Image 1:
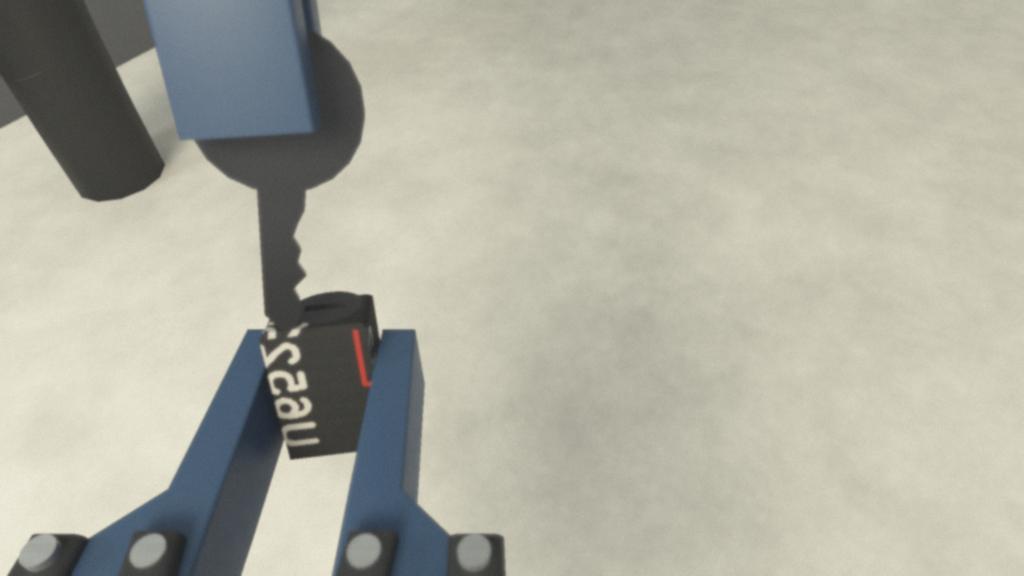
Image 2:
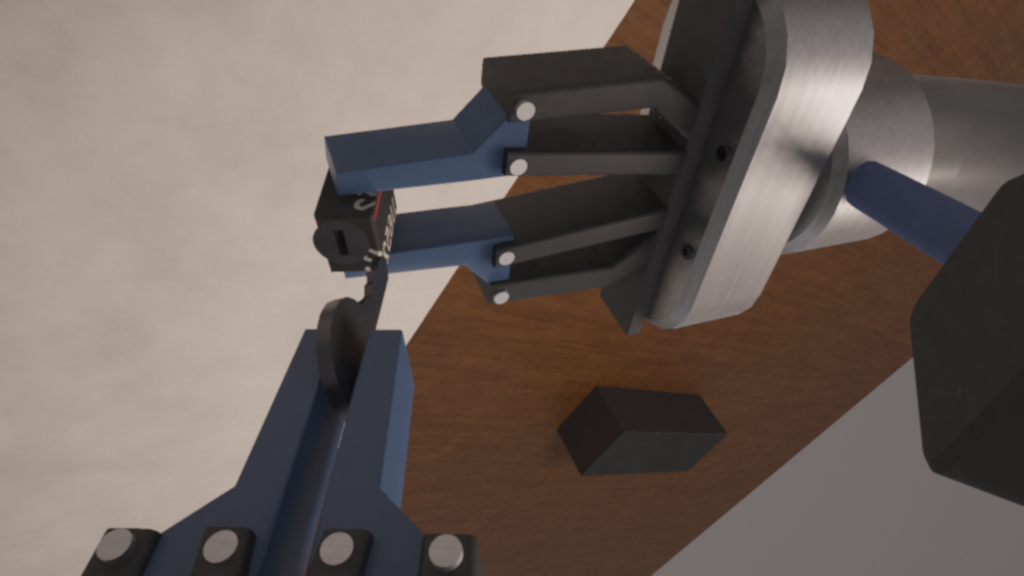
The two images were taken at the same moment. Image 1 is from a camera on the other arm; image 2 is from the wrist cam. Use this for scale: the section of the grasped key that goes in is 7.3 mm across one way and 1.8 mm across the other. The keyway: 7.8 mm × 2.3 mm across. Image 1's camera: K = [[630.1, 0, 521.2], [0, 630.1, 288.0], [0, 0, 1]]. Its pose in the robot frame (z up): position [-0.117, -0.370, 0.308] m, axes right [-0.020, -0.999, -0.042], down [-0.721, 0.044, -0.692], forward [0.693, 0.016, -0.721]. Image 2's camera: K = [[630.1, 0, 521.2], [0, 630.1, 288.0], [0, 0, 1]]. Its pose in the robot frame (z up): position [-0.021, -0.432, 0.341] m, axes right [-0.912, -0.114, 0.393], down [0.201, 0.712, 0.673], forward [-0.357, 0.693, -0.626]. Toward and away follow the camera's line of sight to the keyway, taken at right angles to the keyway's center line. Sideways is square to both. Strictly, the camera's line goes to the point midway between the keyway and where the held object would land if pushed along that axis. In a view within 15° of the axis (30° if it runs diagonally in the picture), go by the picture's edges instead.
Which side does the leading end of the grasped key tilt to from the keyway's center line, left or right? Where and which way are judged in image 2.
Right

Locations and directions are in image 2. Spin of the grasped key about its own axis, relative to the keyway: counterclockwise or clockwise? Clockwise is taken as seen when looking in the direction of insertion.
Counterclockwise

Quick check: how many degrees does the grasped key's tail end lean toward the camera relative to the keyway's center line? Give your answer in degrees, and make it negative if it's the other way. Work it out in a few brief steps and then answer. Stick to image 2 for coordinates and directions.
Leading end at [381, 259]
30 mm back along its center line: [359, 339]
If it were straight, that would be at [364, 355]
The difference has a component of 13.5 px toward the camera
At about 3.11 px/mm, that's 13.5 / 3.11 = 4.3 mm
Its tail end leans asin(4.3 / 30) = 8° that way, so its leading end points away from the camera
Answer: 8

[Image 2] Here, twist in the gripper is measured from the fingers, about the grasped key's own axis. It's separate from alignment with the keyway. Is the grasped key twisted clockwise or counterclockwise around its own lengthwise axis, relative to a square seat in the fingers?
Counterclockwise

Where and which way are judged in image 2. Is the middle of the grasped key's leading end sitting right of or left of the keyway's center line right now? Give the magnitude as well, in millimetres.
9.9 mm right

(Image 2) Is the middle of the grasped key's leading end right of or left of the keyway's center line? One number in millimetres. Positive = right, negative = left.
9.9

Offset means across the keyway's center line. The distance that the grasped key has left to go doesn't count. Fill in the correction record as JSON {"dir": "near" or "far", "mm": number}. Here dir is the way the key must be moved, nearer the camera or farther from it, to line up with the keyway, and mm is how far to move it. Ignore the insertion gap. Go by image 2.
{"dir": "near", "mm": 1.7}

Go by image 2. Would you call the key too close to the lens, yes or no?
No
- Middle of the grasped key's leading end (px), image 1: [288, 327]
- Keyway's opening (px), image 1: [326, 306]
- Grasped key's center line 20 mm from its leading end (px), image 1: [283, 214]
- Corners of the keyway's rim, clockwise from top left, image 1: [305, 306], [348, 301], [346, 307], [303, 311]
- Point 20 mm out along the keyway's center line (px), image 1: [305, 202]
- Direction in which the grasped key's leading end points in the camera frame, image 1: [-0.11, 0.91, 0.40]
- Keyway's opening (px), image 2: [341, 242]
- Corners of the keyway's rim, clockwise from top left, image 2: [332, 230], [342, 229], [349, 255], [340, 255]
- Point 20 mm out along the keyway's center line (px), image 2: [326, 303]
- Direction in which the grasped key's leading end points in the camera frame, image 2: [-0.03, -0.58, 0.81]
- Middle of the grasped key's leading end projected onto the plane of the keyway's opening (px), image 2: [382, 256]
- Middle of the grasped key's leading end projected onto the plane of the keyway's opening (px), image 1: [289, 332]

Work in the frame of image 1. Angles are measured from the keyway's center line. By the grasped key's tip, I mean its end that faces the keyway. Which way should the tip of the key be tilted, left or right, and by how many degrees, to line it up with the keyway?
Right, 9 degrees

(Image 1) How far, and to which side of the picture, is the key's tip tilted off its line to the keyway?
9° to the left
